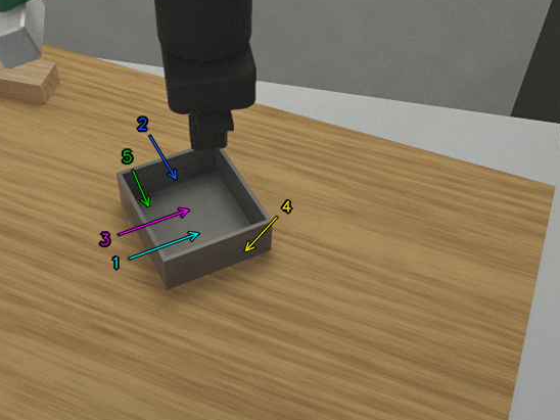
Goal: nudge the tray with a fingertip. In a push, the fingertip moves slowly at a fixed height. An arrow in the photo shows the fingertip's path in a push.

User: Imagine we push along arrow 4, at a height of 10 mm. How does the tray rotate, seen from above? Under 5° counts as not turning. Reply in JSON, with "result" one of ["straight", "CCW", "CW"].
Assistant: {"result": "CW"}
